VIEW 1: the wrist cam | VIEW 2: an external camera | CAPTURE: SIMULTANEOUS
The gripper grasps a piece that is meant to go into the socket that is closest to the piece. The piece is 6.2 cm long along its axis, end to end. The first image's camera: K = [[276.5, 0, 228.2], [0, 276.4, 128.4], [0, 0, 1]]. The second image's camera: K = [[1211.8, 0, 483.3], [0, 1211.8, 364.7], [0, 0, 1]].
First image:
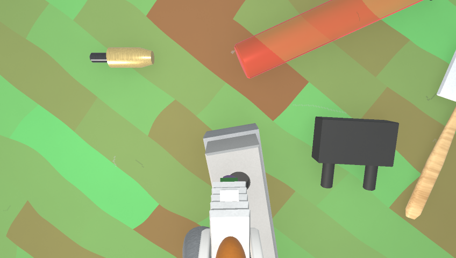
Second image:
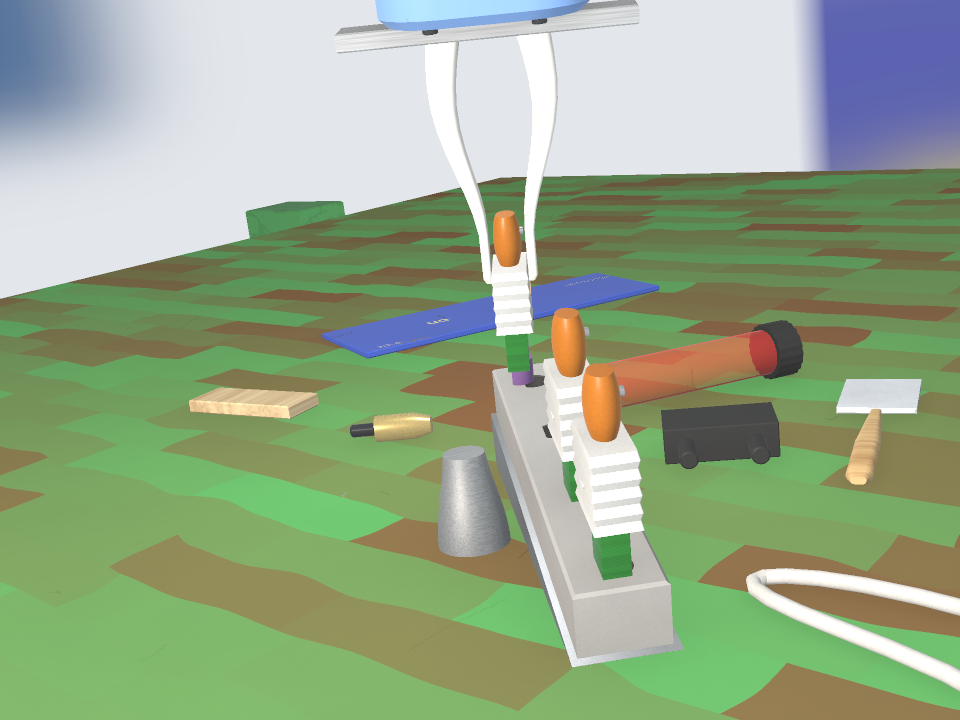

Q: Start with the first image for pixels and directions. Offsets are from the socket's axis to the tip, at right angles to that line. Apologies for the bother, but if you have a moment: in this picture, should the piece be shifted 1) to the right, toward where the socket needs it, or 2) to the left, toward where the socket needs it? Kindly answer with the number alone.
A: 1
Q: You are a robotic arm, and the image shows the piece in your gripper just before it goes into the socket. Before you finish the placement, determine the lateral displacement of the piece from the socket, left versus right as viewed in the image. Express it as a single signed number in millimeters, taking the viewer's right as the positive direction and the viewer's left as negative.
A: -4.6 mm
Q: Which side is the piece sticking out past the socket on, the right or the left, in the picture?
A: left
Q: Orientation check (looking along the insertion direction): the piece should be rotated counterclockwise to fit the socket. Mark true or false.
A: True
